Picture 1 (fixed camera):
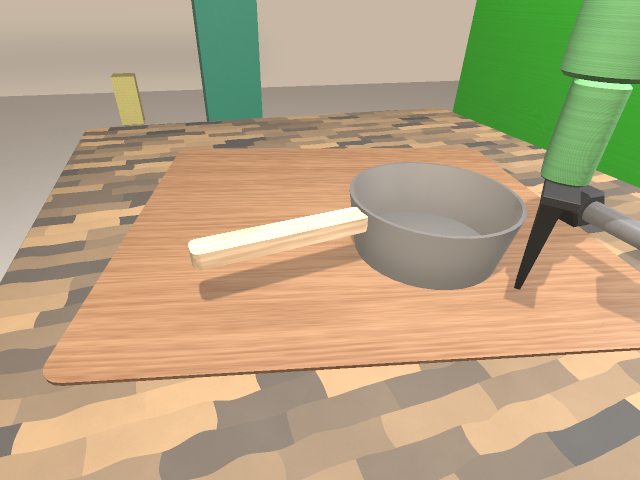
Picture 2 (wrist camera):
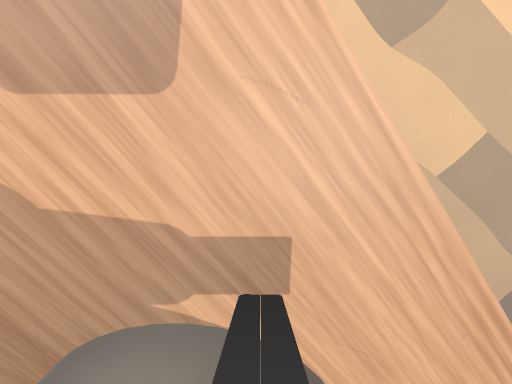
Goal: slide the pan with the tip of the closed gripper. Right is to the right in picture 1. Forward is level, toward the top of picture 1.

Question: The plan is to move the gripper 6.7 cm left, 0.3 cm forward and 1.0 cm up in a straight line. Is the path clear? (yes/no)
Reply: no
